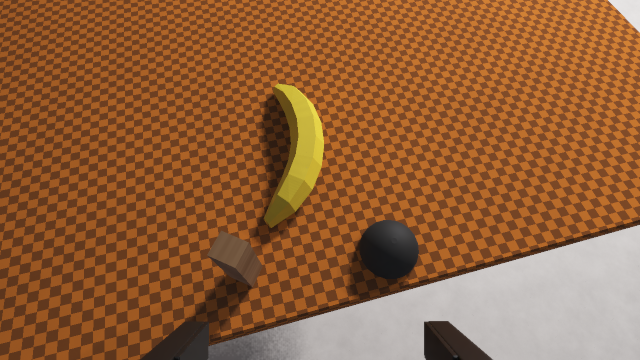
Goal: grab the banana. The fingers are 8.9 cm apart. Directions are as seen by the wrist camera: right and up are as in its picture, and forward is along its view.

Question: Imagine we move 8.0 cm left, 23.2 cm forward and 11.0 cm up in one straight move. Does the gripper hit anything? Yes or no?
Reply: Yes
